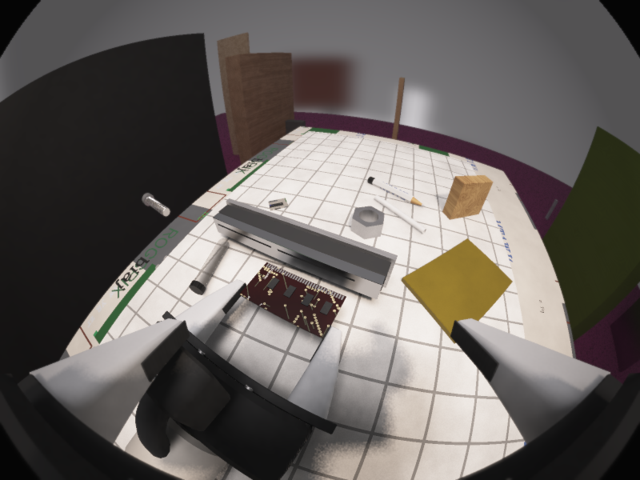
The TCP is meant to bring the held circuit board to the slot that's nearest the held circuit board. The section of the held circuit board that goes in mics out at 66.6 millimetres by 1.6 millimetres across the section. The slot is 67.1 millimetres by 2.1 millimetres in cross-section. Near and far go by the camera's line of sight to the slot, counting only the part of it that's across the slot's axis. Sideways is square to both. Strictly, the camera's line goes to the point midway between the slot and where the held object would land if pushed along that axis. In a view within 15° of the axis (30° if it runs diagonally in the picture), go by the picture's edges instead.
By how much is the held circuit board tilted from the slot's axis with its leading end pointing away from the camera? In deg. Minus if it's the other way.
0

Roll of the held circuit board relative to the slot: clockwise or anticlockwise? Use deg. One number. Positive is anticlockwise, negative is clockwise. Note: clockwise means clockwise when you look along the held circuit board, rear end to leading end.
0

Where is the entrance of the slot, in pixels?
[313, 264]

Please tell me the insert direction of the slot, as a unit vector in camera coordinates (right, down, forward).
[0.46, -0.62, 0.64]

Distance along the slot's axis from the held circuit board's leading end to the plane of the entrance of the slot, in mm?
15.2 mm

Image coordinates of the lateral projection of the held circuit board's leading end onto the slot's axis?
[303, 279]

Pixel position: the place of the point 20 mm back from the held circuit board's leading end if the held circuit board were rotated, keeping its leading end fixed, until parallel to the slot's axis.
[289, 299]

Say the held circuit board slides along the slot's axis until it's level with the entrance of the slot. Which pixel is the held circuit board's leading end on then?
[313, 264]
